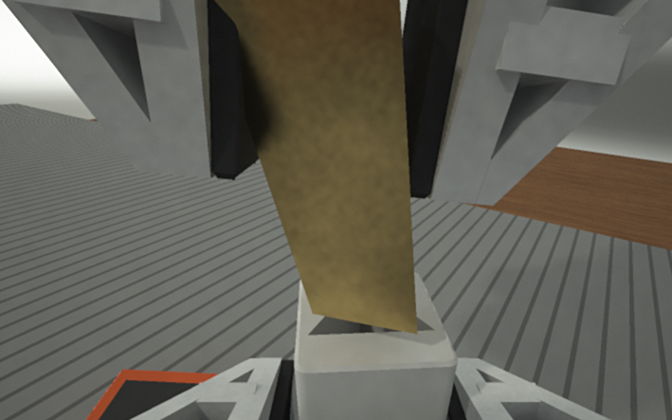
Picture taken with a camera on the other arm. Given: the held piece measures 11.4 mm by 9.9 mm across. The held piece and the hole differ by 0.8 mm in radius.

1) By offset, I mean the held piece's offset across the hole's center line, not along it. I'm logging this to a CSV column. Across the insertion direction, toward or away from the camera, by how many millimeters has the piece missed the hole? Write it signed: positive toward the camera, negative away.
2.8
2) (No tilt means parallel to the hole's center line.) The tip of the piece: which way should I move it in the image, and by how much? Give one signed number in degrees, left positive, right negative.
8°
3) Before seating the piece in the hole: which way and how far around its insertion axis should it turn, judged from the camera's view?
counterclockwise 26°
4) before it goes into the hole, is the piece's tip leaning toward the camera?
no
